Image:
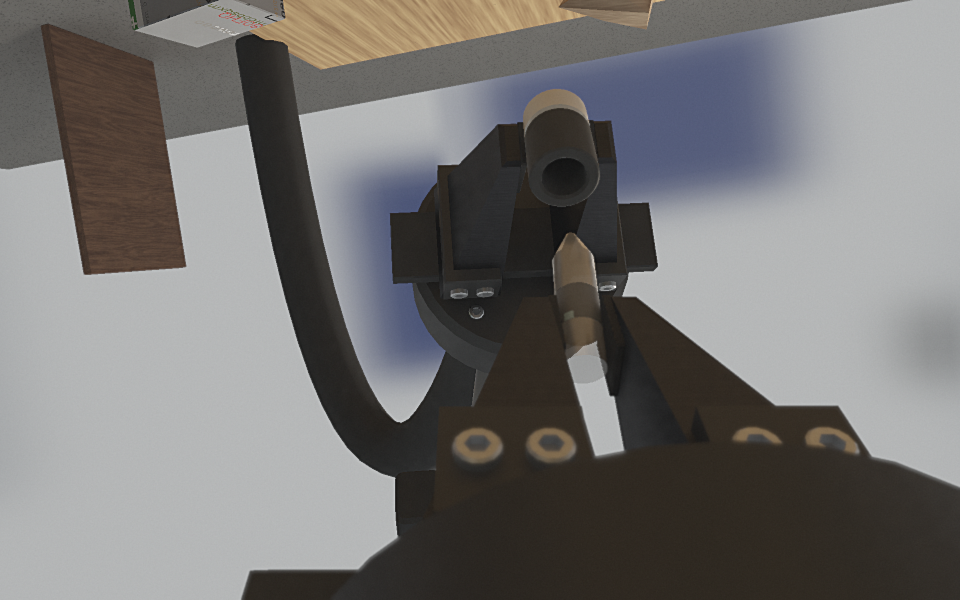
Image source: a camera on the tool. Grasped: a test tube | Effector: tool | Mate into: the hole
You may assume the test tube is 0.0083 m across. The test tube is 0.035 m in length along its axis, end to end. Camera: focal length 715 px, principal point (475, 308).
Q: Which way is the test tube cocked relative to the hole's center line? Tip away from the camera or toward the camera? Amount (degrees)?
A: toward, 2.7°

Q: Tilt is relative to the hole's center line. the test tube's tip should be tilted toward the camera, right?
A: no

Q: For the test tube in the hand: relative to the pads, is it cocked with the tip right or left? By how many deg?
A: right, 1.5°

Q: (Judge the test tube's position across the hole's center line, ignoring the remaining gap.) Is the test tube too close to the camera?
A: No.

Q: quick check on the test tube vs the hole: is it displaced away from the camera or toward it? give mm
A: away from the camera, 4.0 mm

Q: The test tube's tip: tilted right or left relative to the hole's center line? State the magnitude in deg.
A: right, 2.2°

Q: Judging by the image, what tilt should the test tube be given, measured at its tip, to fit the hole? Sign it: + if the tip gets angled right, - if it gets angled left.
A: -2.2°

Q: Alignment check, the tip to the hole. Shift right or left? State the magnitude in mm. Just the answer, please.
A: right, 0.6 mm

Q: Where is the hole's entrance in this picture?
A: (564, 178)

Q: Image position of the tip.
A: (570, 236)

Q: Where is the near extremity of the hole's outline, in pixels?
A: (561, 159)

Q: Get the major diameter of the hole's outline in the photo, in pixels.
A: 46 px

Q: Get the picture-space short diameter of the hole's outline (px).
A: 37 px

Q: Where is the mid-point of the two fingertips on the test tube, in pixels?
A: (576, 320)

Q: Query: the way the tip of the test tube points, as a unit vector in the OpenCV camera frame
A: [0.02, -0.74, 0.67]

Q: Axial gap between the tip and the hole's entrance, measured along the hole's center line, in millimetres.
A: 15.1 mm

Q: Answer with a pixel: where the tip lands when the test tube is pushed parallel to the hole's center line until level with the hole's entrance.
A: (563, 193)
